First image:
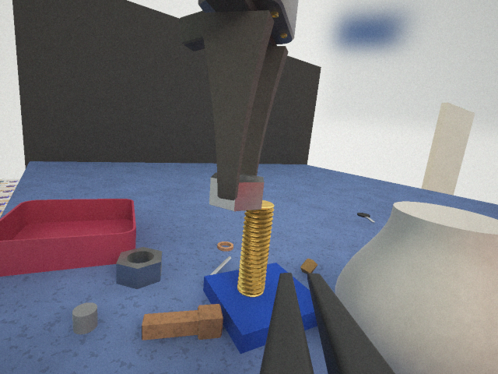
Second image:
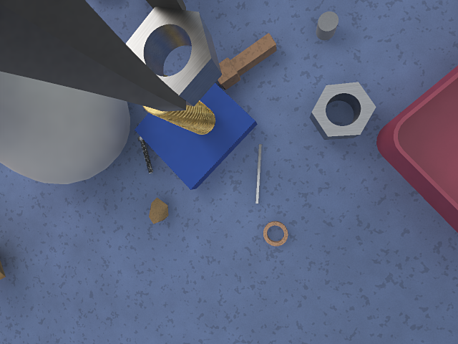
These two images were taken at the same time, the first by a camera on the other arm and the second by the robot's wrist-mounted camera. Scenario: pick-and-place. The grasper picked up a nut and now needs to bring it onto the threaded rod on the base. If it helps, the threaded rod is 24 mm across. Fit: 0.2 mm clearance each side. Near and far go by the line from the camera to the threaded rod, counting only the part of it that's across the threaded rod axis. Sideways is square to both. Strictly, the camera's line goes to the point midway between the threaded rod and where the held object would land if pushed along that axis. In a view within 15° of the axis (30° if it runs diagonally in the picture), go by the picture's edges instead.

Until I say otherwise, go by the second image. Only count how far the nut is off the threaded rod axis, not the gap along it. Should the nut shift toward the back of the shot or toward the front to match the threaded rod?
Toward the back
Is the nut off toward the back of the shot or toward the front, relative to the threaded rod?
Toward the front
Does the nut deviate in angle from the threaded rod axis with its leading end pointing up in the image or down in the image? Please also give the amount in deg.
0°
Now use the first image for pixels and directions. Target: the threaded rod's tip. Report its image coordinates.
[260, 203]
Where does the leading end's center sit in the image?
[236, 203]
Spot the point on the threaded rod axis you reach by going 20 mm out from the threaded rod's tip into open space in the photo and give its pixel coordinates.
[262, 178]
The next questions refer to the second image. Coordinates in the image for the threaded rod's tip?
[157, 94]
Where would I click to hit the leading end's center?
[183, 67]
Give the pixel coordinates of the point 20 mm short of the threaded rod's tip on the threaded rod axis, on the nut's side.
[137, 81]
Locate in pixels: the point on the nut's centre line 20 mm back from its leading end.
[167, 50]
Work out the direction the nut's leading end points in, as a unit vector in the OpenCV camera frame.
[0.21, 0.00, 0.98]
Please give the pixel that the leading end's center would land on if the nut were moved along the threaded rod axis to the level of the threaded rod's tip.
[184, 68]
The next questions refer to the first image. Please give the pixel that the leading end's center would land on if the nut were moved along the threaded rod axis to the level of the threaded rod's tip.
[236, 203]
